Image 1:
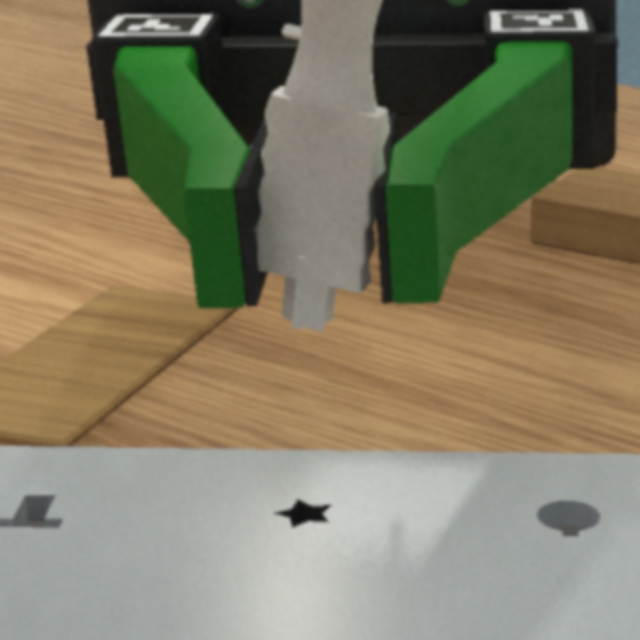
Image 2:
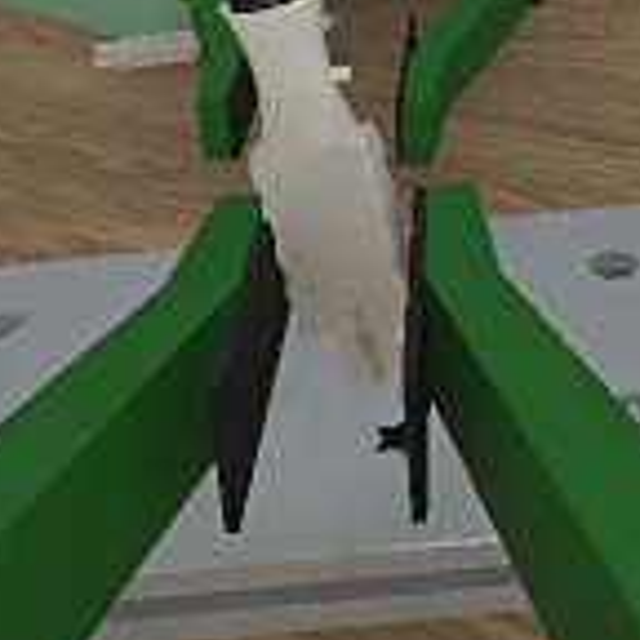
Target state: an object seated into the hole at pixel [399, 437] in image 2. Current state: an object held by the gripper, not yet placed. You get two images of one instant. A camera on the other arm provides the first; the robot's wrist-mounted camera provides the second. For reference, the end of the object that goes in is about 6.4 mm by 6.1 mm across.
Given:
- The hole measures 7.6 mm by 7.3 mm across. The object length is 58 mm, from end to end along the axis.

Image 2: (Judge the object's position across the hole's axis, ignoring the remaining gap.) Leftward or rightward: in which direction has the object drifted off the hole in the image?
Leftward

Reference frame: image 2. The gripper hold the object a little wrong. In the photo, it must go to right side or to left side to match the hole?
Right side

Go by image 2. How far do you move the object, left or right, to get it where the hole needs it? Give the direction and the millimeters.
1.6 mm right

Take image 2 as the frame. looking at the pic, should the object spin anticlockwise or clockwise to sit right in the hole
anticlockwise

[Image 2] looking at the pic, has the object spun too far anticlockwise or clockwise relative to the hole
clockwise

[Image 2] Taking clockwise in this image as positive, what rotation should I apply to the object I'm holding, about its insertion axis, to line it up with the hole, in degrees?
-12°

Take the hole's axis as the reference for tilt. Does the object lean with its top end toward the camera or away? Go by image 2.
away

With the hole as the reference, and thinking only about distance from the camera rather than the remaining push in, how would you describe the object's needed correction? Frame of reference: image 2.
Further from the camera

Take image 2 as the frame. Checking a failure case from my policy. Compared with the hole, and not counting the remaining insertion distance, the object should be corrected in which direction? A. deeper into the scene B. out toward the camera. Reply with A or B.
A

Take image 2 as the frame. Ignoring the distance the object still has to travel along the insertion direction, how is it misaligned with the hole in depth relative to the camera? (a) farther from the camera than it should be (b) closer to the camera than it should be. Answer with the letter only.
b

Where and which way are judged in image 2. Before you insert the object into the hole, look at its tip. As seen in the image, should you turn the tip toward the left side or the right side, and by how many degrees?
The left side, 7 degrees

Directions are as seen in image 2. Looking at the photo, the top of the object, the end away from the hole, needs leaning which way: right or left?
right
